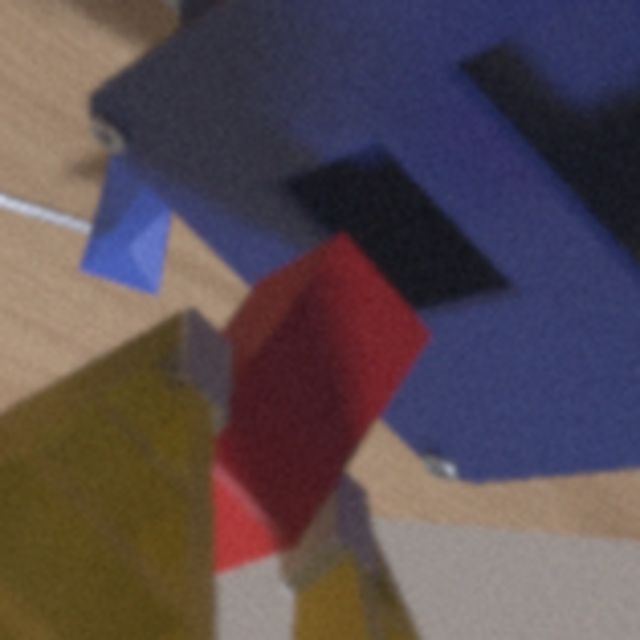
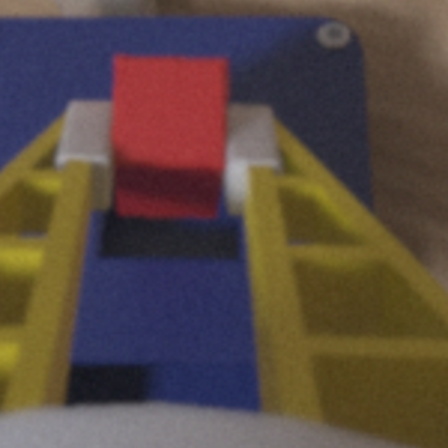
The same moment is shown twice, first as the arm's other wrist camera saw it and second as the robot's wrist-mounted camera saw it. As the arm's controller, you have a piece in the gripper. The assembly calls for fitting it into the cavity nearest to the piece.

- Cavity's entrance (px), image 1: (389, 238)
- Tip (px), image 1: (346, 303)
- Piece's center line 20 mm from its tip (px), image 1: (265, 418)
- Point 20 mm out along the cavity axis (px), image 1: (295, 362)
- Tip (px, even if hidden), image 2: (168, 170)
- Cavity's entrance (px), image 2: (171, 192)
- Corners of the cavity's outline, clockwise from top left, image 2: (107, 133), (240, 133), (240, 255), (100, 254)
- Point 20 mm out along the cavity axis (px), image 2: (166, 134)
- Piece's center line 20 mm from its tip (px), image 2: (169, 138)
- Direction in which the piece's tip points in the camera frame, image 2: [0.01, 0.27, 0.96]
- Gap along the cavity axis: 10.9 mm
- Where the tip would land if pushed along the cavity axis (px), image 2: (171, 200)
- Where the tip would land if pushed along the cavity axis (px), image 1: (396, 235)
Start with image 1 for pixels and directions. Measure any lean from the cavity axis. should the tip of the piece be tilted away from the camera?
no
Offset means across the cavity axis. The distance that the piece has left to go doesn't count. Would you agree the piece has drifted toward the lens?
Yes
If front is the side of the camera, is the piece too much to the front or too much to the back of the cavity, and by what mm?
Too much to the front, 1.4 mm.
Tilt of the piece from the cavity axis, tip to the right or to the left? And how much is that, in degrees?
2 deg left
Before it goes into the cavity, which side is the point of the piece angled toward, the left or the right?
It's angled toward the left.
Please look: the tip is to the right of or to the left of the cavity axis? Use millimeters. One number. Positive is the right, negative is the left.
0.5
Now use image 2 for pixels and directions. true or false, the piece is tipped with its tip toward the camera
false
